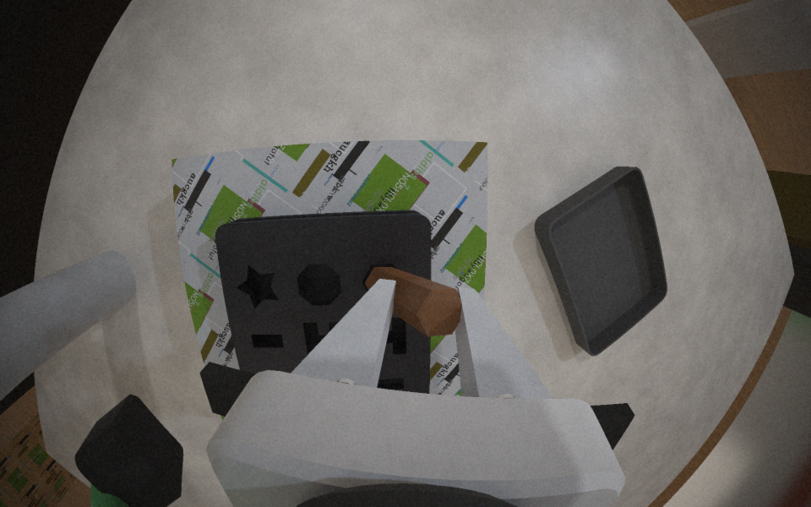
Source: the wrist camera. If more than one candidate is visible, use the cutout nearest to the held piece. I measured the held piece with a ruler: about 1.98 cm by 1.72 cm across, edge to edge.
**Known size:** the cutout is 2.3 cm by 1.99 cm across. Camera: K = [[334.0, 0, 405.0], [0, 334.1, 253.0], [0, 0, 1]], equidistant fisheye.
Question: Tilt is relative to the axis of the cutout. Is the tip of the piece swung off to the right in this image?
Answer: No.

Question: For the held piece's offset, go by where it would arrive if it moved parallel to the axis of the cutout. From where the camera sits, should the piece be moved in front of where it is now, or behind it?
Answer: behind

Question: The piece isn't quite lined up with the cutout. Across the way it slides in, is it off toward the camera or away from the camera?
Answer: toward

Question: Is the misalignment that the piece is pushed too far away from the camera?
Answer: No

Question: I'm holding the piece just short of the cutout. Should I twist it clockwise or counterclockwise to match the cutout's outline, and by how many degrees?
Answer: Counterclockwise, 6 degrees.

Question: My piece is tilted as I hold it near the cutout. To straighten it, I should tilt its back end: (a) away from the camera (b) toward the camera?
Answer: a

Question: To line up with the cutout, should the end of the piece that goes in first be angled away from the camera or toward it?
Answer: toward
